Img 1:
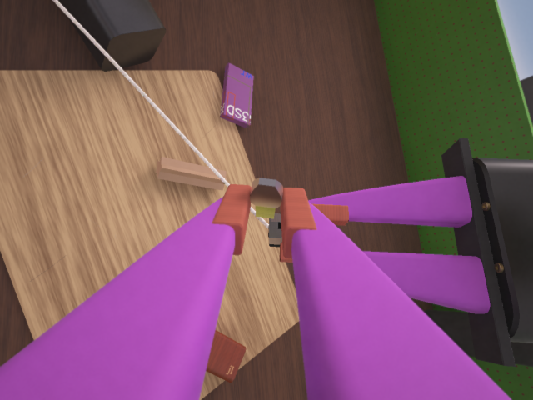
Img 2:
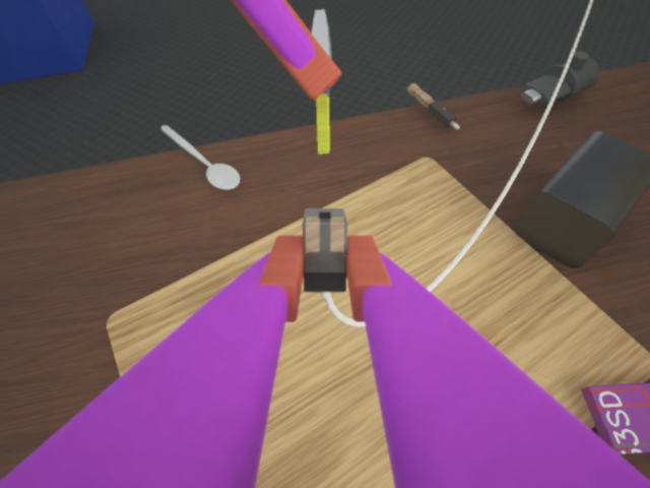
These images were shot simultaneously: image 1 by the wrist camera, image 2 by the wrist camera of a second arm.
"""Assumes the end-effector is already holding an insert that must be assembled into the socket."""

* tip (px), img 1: (265, 214)
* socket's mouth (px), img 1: (286, 225)
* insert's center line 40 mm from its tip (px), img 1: (267, 184)
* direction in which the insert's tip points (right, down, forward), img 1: [-0.02, 0.33, 0.94]
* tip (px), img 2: (324, 152)
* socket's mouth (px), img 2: (324, 214)
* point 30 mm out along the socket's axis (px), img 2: (324, 120)
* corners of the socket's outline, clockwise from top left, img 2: (319, 211), (330, 211), (330, 218), (319, 218)
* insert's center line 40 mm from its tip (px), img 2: (320, 19)
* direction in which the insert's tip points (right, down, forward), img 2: [0.02, 0.93, 0.36]
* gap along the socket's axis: 19.7 mm
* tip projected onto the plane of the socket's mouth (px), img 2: (324, 207)
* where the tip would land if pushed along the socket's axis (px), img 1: (266, 225)
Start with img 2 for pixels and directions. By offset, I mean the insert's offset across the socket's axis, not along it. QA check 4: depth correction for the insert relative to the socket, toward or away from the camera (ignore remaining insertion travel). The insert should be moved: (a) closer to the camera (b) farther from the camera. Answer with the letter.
a
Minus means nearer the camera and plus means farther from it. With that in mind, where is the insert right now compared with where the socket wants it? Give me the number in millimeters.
+11.4 mm
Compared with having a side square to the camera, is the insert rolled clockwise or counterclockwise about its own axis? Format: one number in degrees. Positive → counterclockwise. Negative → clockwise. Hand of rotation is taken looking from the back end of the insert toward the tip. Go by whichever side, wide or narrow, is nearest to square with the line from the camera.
-4
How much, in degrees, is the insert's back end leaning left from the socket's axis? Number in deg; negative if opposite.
1
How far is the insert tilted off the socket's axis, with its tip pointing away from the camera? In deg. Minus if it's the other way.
3
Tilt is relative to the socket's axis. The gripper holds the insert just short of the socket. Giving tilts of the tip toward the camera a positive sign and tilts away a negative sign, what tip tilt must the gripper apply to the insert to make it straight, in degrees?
+3°
